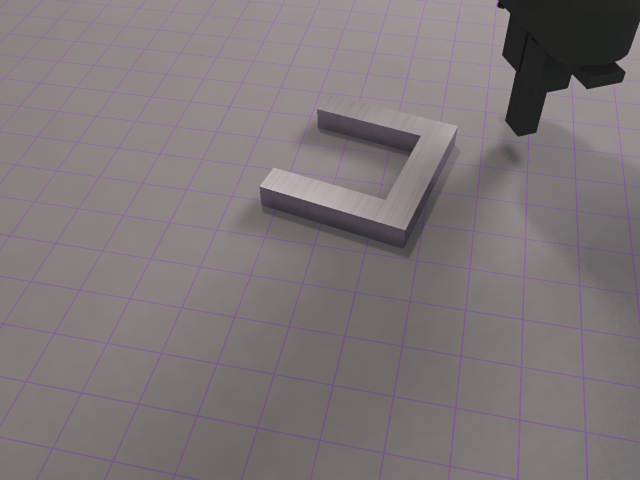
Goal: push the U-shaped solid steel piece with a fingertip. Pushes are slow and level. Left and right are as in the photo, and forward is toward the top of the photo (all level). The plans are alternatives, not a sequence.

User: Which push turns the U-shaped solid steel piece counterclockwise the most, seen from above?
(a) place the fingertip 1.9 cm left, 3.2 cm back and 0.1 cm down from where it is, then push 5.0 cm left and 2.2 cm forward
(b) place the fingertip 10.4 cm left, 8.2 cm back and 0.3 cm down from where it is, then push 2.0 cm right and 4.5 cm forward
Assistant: (a)

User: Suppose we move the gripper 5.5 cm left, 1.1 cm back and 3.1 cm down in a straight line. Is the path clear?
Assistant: No.

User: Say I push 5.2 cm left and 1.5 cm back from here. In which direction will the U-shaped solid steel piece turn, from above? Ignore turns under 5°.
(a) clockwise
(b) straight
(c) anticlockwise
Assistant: c

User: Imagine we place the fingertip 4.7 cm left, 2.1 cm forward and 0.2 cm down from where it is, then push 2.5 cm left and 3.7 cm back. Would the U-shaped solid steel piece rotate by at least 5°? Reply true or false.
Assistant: false

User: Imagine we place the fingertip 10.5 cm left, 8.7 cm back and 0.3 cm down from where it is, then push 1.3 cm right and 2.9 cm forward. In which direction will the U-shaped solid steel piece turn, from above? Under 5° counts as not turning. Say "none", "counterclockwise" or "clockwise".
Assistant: none

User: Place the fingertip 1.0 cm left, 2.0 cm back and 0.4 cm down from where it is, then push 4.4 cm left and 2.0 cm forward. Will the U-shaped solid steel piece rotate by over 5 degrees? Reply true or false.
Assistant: true

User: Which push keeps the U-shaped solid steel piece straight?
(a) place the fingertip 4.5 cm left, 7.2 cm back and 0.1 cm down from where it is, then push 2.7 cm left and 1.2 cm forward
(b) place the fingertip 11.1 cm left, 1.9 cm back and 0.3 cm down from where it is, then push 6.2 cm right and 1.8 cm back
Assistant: (b)

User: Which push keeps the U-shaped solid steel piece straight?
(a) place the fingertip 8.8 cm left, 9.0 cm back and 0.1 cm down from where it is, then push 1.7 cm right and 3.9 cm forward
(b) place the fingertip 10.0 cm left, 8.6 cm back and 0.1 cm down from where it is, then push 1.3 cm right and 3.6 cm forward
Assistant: (b)

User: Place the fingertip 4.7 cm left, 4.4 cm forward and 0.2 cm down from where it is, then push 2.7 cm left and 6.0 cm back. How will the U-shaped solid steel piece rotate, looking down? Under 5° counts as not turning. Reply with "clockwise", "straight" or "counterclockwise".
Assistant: straight

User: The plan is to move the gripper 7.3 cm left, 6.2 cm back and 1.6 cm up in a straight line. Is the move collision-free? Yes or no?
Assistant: Yes
